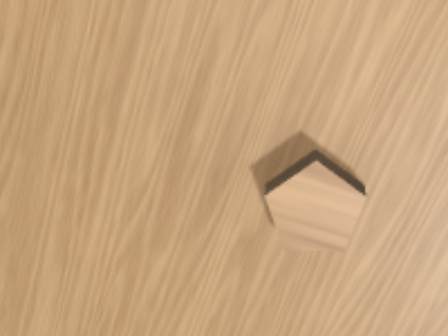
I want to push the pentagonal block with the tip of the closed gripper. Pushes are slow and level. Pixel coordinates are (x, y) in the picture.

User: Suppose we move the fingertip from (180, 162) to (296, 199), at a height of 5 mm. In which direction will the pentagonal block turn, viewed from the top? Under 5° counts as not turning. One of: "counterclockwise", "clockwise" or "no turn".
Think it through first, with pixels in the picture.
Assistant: In the picture, it goes mostly right.
The center of mass is at (315, 205).
The push's line passes through the center of mass.
Pushing right, through the center of mass, slides it with almost no turn.
Answer: no turn
